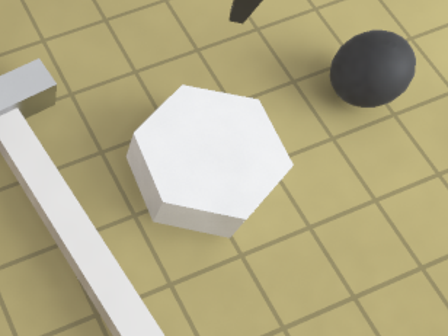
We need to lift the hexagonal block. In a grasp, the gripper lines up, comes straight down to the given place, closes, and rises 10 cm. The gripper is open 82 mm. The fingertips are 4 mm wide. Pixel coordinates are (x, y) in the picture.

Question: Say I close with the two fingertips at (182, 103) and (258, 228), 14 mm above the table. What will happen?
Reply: A finger hits the hexagonal block on the way in.
